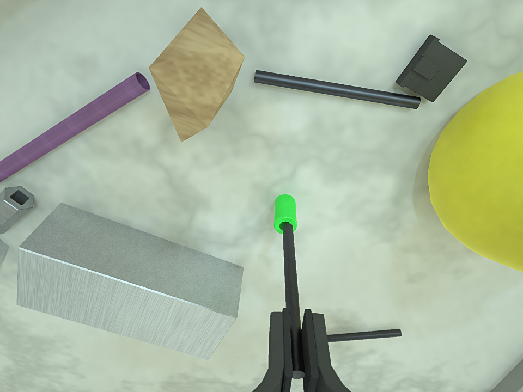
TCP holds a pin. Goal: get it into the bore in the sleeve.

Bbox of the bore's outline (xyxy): [279, 221, 291, 230]

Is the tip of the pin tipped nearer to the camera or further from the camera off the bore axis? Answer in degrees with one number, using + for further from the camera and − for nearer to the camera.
-1
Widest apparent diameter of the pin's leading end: 10 px
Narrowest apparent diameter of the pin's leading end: 8 px
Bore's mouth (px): x=285, y=226
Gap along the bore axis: 1 mm

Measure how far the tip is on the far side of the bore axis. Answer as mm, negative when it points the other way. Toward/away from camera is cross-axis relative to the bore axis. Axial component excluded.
0

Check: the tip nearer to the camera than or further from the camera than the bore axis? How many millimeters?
0 mm
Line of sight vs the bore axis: 39°

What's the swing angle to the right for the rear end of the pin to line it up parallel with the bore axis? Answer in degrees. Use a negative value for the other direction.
-1
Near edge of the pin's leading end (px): x=287, y=223
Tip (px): x=287, y=227
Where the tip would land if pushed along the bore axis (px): x=287, y=225
